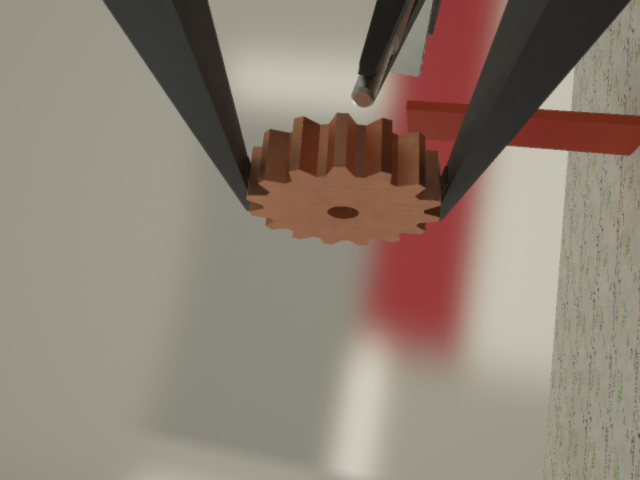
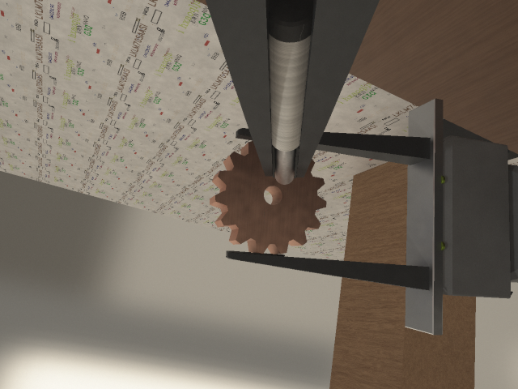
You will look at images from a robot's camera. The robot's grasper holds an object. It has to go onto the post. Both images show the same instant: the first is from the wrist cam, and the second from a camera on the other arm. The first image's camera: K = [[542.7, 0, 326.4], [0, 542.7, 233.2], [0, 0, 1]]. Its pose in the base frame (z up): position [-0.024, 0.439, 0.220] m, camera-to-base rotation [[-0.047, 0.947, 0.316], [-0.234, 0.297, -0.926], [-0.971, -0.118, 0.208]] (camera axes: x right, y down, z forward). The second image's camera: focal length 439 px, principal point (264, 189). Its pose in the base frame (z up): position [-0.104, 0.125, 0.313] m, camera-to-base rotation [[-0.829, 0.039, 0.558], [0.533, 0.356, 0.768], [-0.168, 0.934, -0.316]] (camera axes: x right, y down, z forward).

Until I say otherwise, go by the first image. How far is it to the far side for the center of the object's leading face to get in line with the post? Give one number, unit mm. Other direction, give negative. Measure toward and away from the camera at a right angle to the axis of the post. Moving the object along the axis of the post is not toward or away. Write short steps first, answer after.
The first image: leading end at (345, 165), post at (362, 99)
The second image: leading end at (273, 195), post at (284, 176)
Let g be the gap along the axis, d the offset away from the first image's camera, and s the offset to the right in the first image
s ≈ 2.3 mm
In the first image it looks 19.2 mm out along the axis: 0.6 g + 0.8 d - 0.01 s = 19.2
In the second image it looks -5.0 mm across the axis (right is positive): -0.98 d - 0.2 s = -5.0
Solving: g = 25.9 mm, d = 4.6 mm
Final answer: -4.6

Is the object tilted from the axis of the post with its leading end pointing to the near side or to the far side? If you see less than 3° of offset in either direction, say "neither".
Near side

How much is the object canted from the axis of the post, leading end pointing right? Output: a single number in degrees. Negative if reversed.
-15
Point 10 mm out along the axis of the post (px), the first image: (354, 118)
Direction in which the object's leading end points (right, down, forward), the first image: [0.06, -0.93, 0.36]
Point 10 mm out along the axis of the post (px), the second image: (284, 185)
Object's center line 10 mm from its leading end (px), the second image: (266, 197)
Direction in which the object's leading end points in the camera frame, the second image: [0.29, -0.13, -0.95]
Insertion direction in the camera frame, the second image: [-0.03, -0.36, -0.93]
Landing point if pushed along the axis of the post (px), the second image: (272, 173)
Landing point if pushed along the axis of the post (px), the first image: (364, 113)

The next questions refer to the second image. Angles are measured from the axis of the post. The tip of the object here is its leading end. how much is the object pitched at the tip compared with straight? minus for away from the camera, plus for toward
+13°
